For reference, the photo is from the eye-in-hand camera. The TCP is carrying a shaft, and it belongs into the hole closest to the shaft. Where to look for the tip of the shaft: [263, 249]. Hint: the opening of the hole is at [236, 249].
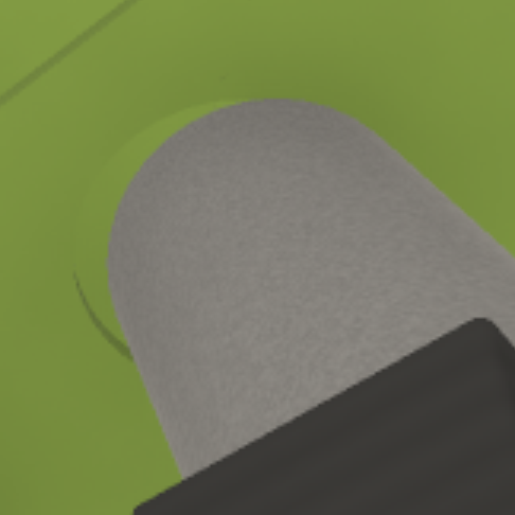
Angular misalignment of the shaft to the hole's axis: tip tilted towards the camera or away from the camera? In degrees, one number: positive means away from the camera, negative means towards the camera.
8
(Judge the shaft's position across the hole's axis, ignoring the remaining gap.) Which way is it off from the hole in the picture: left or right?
Right
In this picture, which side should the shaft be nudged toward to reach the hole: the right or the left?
It should be nudged toward the left.
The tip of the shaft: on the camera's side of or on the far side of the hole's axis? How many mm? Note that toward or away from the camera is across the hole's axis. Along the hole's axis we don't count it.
Camera's side, 0.6 mm
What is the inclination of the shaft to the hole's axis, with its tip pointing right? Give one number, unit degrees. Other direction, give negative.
-7
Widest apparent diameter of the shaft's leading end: 278 px
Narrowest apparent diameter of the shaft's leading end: 257 px
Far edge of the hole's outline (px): [279, 382]
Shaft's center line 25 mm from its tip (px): [339, 357]
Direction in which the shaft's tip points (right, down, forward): [-0.11, -0.20, 0.97]
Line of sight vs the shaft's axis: 24°
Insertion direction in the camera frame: [-0.04, -0.36, 0.93]
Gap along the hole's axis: 2.3 mm
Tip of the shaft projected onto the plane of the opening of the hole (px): [259, 236]
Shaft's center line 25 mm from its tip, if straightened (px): [315, 404]
